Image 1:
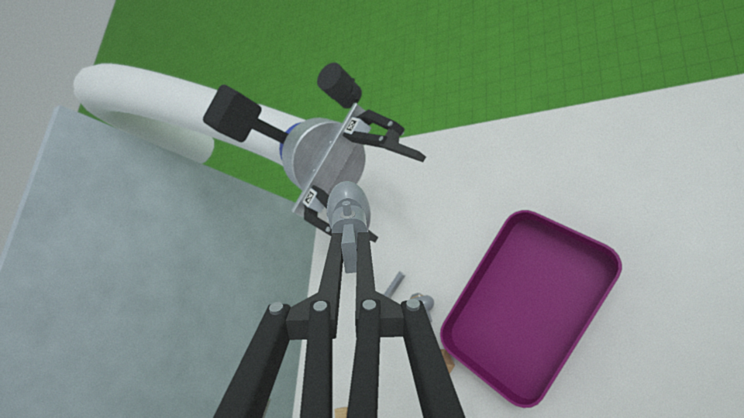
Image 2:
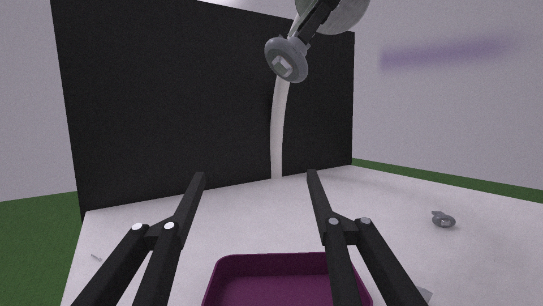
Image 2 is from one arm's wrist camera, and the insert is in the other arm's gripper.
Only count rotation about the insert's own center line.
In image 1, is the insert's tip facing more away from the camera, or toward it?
away

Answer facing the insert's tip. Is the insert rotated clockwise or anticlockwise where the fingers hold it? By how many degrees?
clockwise, 3 degrees
